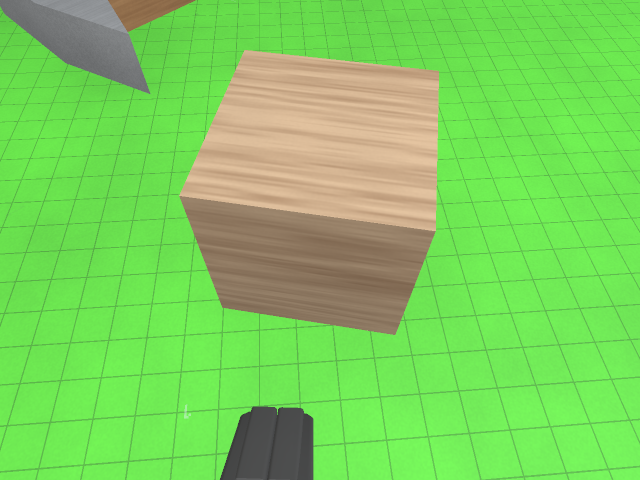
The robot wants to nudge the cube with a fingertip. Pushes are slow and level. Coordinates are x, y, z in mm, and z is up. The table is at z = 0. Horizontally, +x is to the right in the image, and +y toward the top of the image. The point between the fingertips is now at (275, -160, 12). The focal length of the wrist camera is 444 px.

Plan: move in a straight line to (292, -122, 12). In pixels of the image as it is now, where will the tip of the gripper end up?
(340, 286)

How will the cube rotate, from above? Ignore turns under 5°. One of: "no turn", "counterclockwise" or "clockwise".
counterclockwise
